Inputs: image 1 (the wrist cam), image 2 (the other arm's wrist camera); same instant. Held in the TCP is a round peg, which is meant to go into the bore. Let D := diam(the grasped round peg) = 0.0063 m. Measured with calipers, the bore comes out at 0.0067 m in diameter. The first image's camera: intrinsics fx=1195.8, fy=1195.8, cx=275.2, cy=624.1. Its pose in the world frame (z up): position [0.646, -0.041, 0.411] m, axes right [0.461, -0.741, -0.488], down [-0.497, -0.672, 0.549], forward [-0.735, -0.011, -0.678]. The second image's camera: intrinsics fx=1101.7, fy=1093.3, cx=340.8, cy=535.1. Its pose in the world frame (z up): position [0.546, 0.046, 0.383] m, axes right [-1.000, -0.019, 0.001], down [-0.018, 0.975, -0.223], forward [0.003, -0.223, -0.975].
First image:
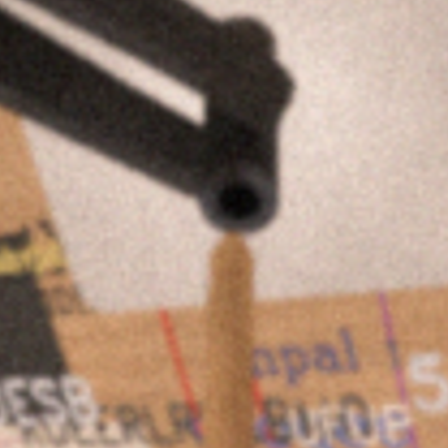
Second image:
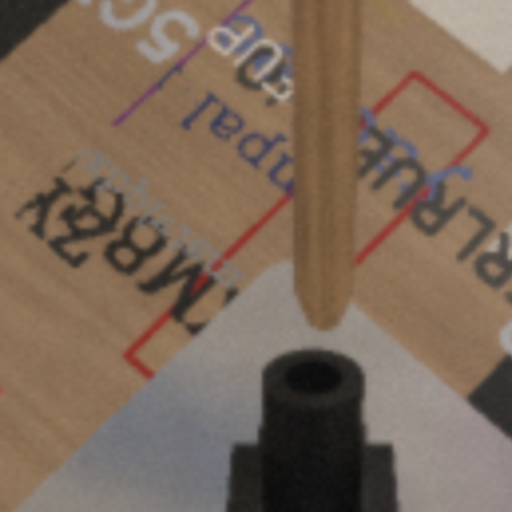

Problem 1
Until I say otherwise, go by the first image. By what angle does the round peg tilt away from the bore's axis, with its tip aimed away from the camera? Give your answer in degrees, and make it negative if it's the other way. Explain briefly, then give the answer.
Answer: Tip at [232, 242]
30 mm back along its center line: [229, 403]
If it were straight, that would be at [229, 403]
The difference has a component of 0.0 px closer to the camera
At about 5.71 px/mm, that's 0.0 / 5.71 = 0.0 mm
Its rear end leans asin(0.0 / 30) = 0° that way
Answer: 0
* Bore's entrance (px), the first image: [239, 202]
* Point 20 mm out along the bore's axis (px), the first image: [237, 300]
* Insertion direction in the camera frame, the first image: [-0.01, -0.84, 0.55]
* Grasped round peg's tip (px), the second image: [324, 321]
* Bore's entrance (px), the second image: [313, 377]
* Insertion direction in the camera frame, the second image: [-0.02, 0.73, 0.68]
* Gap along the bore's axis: 7.6 mm
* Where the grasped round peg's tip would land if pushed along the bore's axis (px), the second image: [323, 379]
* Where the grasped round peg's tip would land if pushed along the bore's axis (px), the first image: [233, 207]
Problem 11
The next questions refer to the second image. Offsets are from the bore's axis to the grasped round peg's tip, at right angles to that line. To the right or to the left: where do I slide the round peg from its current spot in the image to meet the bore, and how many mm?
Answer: To the left, 1.1 mm
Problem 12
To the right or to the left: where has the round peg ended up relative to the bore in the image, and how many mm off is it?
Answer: To the right, 1.1 mm
